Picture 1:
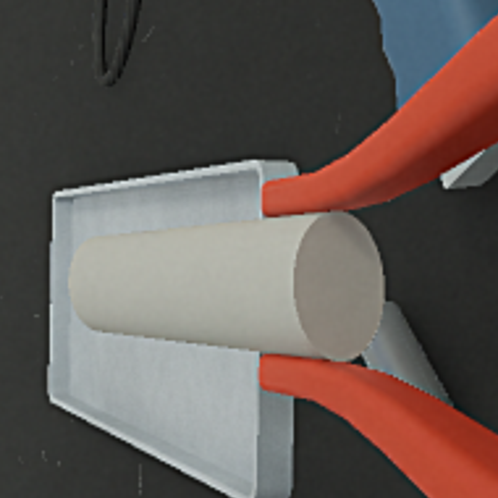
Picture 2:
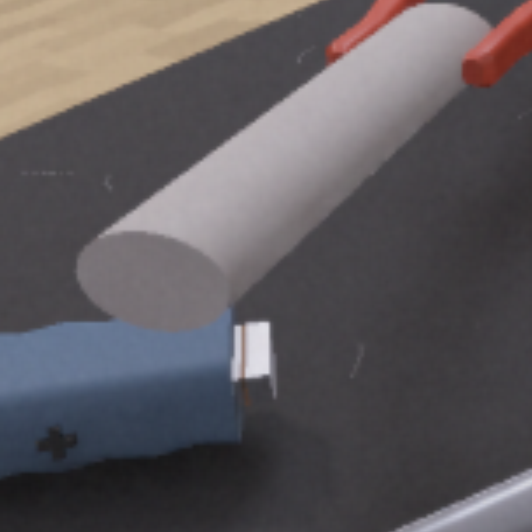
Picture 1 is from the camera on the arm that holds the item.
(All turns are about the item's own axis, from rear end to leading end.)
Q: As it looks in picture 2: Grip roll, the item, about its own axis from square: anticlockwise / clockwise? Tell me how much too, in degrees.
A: clockwise, 4 degrees
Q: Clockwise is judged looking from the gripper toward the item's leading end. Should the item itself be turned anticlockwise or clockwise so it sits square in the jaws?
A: clockwise
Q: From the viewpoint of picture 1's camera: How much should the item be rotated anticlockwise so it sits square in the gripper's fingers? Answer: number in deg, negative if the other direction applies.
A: -4
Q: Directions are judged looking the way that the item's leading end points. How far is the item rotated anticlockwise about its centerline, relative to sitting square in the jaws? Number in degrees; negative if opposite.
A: 4
